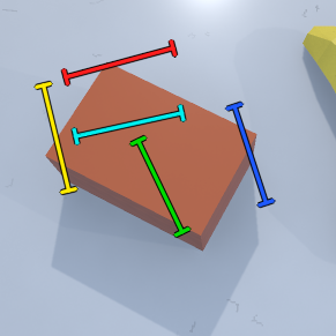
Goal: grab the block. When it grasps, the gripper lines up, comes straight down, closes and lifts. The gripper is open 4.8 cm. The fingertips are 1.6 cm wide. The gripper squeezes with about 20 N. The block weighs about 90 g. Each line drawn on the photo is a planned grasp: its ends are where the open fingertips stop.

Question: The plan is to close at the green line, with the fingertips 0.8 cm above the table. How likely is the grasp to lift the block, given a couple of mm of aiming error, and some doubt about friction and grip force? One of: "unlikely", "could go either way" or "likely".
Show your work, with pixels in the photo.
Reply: Open fingertips: (138, 140) and (182, 231)
Way in: a finger hits the block at (122, 93).
Answer: unlikely
